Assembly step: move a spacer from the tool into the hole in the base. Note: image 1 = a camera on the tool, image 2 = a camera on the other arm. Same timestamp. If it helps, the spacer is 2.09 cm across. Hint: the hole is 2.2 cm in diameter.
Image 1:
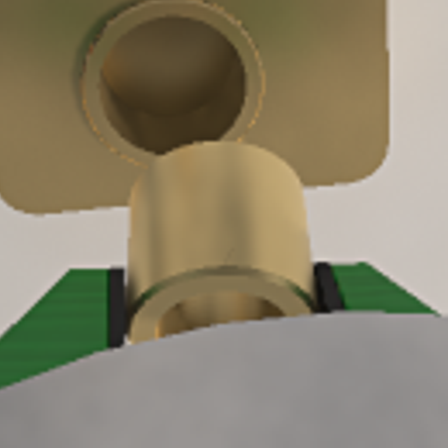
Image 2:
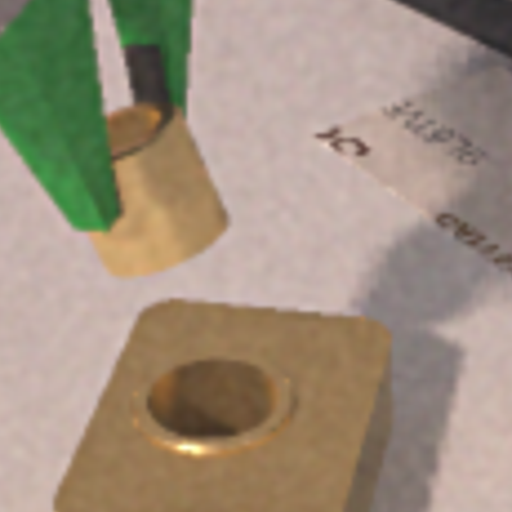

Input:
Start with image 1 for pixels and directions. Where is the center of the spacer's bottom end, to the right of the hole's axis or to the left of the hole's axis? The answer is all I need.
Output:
right

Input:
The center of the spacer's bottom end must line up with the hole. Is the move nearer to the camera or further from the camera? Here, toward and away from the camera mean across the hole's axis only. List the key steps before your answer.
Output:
Image 1: leading end at (217, 205), hole at (173, 87)
Image 2: leading end at (166, 241), hole at (213, 398)
Let g be the gap along the axis, d the offset away from image 1's camera, and s the offset to the right in image 1
s ≈ 2.8 mm
In image 1 it looks 14.7 mm out along the axis: 0.33 g + 0.94 d - 0.03 s = 14.7
In image 2 it looks 24.9 mm out along the axis: 0.79 g + 0.13 d - 0.6 s = 24.9
Solving: g = 33.0 mm, d = 4.2 mm
Answer: nearer

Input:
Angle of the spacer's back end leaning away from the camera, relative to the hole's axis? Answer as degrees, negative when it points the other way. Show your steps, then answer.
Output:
If it were straight, the spacer would be seen about 27° from end-on
It's seen about 46° from end-on
Its back end leans 46 - 27 = 19° further from the camera, so its leading end points nearer to the camera
Answer: +19

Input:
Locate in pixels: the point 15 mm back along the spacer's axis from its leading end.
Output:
(221, 304)

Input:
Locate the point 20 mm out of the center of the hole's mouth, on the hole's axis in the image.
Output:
(181, 138)

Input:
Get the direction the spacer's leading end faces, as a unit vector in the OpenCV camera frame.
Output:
[0.04, -0.72, 0.69]

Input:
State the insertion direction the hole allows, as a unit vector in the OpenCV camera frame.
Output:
[0.01, -0.44, 0.90]

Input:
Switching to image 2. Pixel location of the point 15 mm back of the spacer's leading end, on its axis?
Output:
(126, 155)

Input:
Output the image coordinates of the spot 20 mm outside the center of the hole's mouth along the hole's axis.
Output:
(202, 301)

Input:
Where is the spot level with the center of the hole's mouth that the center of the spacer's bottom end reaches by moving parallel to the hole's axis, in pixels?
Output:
(187, 407)

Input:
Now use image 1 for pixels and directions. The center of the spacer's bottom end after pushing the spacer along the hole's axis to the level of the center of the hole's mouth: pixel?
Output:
(196, 108)

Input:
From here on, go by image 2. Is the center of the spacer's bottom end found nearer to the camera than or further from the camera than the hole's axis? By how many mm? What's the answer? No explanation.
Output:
nearer, 1.8 mm
